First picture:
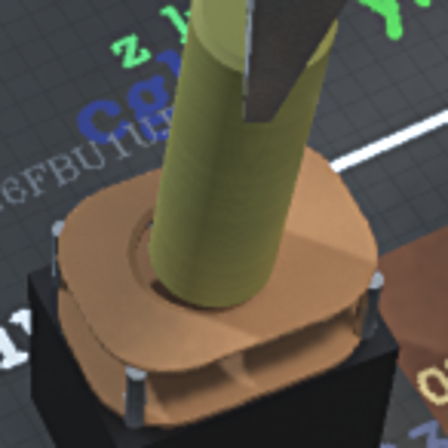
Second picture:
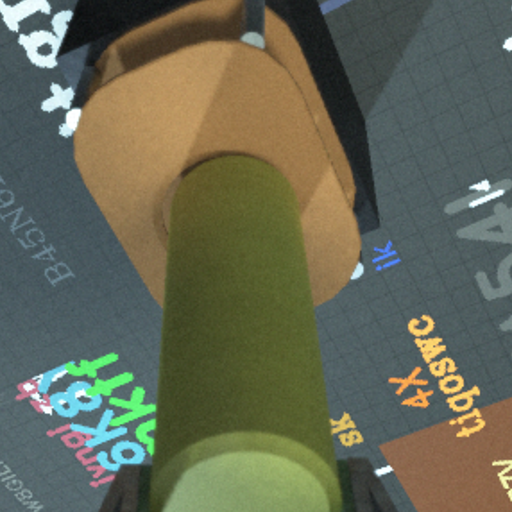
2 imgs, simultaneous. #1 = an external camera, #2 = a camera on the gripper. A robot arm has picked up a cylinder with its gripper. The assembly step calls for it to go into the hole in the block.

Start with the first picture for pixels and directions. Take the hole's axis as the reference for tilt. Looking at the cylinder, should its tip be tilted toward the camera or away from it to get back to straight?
toward

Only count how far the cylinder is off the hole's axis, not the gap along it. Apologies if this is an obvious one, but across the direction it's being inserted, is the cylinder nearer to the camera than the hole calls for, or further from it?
nearer

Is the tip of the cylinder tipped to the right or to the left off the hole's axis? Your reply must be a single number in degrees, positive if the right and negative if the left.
-4

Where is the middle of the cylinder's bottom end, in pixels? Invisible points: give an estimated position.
(211, 255)

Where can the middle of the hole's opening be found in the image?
(200, 253)

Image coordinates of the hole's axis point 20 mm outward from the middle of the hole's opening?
(203, 205)

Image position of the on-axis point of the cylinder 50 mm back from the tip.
(236, 141)

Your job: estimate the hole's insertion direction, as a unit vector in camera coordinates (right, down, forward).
[0.07, 0.54, 0.84]

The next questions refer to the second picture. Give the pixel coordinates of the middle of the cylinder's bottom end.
(234, 213)

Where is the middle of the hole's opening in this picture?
(225, 217)

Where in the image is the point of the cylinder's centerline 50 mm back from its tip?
(239, 334)

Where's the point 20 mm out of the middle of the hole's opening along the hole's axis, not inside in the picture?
(222, 265)

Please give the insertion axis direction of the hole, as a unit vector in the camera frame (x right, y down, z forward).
[0.03, -0.65, 0.76]

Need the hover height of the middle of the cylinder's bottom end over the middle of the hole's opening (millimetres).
2.1 mm

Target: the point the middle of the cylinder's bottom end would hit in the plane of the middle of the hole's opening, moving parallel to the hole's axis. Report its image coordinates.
(235, 208)

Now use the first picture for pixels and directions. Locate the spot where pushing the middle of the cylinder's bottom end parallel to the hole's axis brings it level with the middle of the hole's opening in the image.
(211, 260)

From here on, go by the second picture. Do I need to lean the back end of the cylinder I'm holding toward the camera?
No.

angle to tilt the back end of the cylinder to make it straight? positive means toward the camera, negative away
-4°
